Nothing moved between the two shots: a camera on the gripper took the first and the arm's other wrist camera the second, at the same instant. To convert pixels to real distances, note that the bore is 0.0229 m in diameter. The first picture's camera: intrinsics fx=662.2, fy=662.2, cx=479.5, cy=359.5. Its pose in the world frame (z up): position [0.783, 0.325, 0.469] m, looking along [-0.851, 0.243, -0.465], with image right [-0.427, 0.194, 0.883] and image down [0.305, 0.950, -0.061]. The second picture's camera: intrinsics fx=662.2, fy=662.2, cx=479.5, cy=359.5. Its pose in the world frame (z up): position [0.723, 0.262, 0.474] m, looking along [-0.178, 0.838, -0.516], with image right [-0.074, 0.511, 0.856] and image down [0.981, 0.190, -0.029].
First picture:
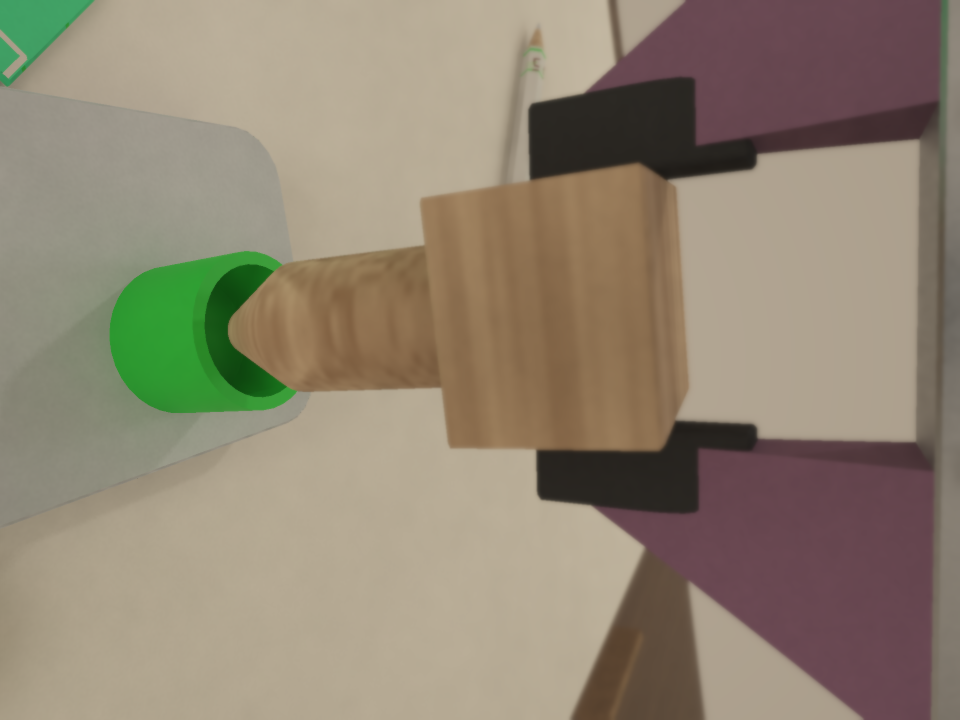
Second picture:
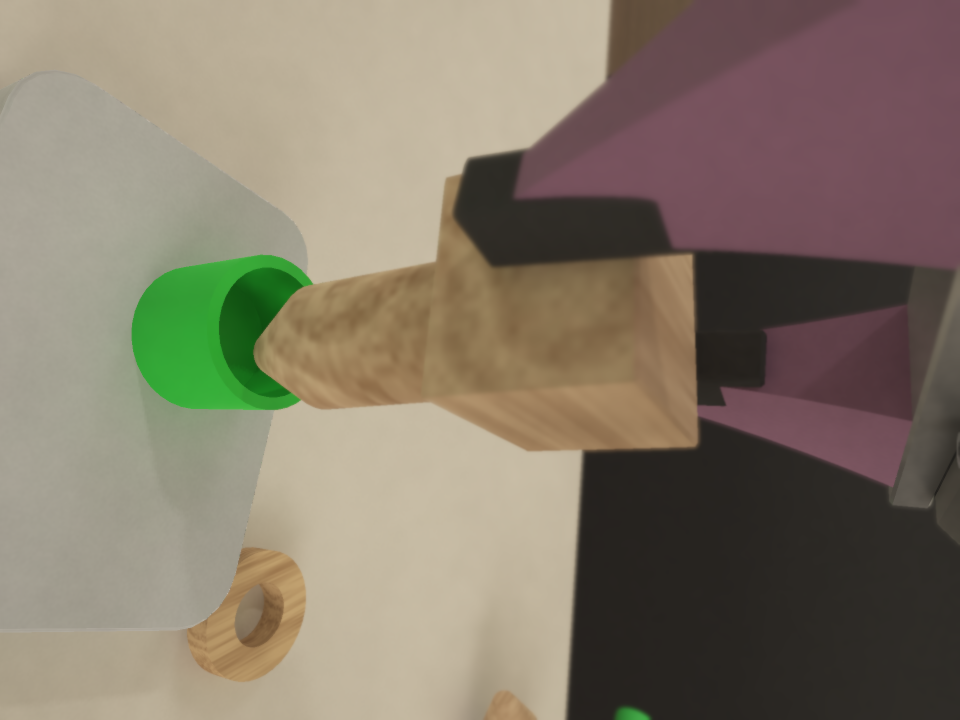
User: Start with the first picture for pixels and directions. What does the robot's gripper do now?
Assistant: Tilt the held shaft's rear end 4 degrees closer to the camera, pivoting on its leading end. Move the held shaft 4.2 mm farther from the camera. Then slide it straight in.
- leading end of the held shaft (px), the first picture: (242,331)
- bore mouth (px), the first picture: (260,330)
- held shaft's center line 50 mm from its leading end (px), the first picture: (527,309)
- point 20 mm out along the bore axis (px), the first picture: (352,320)
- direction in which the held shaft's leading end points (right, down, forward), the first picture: [-0.92, 0.04, 0.39]
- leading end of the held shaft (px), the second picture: (268,354)
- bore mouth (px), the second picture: (274,332)
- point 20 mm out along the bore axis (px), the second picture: (360,326)
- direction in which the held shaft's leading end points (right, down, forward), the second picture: [-0.88, 0.09, 0.47]
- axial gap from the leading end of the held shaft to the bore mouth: 0.4 mm
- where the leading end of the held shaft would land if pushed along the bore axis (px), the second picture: (266,354)
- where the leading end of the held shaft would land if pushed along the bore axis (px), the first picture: (241,331)
